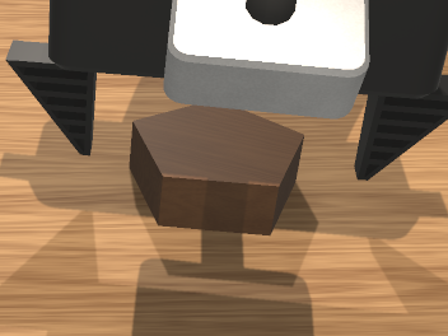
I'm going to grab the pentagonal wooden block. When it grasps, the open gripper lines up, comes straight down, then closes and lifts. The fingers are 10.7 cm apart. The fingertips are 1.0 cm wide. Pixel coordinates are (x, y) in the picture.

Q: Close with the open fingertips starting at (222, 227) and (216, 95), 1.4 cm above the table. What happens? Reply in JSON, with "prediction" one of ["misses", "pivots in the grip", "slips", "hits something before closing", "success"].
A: {"prediction": "success"}
